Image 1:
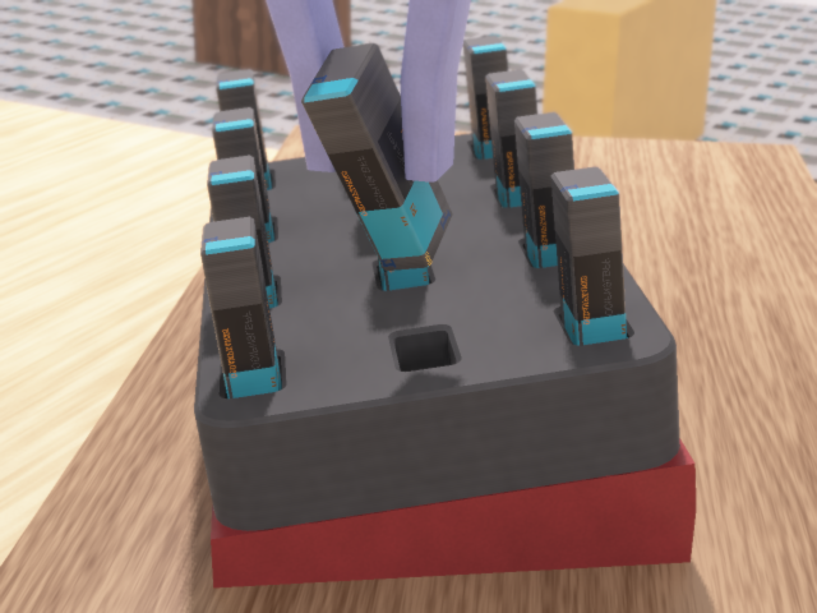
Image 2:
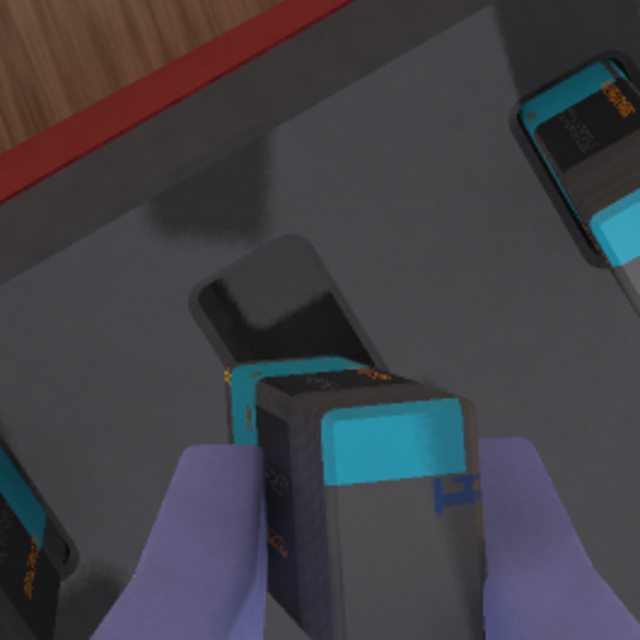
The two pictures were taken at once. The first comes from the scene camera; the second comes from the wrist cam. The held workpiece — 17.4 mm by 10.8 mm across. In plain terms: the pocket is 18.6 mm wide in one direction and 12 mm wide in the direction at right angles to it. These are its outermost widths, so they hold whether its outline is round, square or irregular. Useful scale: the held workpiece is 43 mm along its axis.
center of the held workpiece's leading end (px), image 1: [419, 243]
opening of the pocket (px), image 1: [424, 347]
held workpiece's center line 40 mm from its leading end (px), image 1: [345, 84]
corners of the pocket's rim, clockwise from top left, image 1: [392, 333], [446, 325], [457, 361], [400, 370]
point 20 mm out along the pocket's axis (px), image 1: [413, 261]
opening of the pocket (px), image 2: [290, 341]
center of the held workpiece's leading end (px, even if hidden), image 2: [288, 456]
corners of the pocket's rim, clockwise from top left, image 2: [192, 297], [296, 237], [386, 385], [285, 443]
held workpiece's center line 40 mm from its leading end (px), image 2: [397, 528]
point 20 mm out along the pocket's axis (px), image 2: [302, 427]
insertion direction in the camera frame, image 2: [-0.09, -0.22, 0.97]
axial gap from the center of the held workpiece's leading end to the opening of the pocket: 24 mm
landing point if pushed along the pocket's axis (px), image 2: [276, 351]
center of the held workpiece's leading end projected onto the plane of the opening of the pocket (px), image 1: [432, 345]

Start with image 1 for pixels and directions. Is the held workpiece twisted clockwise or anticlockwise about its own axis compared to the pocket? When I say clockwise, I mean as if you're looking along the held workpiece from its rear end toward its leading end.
clockwise

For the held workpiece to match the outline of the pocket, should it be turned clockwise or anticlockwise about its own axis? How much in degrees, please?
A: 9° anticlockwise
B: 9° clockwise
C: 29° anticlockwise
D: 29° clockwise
C

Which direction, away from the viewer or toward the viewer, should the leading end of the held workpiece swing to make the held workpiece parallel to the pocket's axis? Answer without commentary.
toward

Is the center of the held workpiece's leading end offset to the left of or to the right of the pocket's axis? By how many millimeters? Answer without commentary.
right, 2 mm

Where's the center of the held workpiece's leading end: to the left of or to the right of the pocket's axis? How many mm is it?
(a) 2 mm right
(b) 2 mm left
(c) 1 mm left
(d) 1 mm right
a

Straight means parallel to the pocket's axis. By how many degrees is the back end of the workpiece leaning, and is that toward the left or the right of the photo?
15°, toward the left.

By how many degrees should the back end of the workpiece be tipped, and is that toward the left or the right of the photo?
15°, toward the right.

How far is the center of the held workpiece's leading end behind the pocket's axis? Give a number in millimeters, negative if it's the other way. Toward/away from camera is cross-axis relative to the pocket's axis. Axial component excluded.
0

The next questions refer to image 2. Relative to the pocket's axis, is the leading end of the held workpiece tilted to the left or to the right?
left

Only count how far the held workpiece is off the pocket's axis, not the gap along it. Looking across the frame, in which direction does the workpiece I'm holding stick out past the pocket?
To the left.

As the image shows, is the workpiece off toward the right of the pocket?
No
